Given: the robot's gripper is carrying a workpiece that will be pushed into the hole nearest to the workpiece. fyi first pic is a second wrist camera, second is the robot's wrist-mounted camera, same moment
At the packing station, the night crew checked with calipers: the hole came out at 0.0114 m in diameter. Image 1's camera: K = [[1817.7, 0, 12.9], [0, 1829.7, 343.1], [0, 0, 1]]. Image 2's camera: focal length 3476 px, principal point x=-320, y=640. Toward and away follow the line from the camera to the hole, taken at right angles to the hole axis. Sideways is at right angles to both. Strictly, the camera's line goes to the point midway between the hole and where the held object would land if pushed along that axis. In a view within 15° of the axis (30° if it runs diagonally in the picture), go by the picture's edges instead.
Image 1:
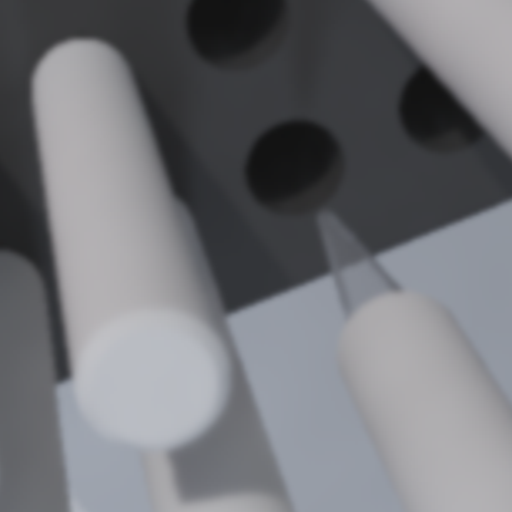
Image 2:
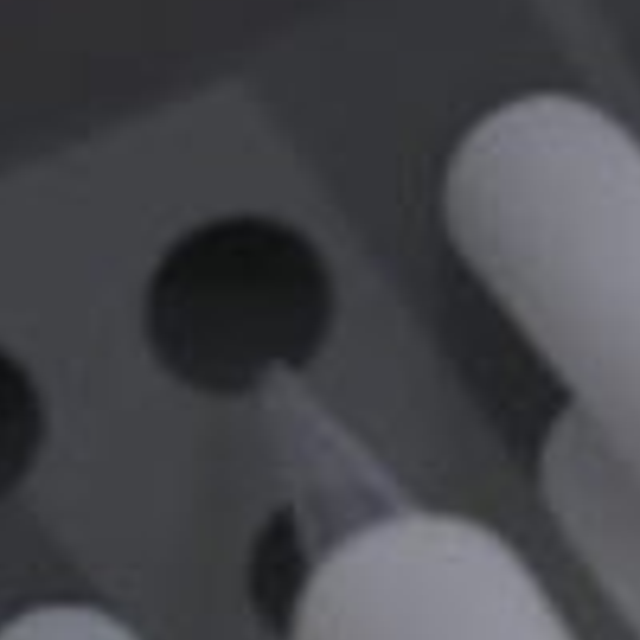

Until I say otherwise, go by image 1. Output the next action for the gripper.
It's lined up and straight, so slide it straight in.
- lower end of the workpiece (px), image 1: x=325, y=217
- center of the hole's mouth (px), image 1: x=294, y=168
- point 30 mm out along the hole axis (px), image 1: x=347, y=263
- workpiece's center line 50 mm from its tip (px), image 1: x=440, y=423
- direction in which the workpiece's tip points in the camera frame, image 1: [-0.03, -0.40, 0.92]
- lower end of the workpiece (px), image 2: x=271, y=376
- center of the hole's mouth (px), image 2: x=238, y=307
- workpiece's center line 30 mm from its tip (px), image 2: x=390, y=585
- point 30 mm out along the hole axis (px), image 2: x=342, y=488
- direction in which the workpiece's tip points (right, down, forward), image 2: [-0.03, -0.40, 0.92]
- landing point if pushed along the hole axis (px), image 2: x=225, y=296
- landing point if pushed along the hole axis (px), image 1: x=301, y=173
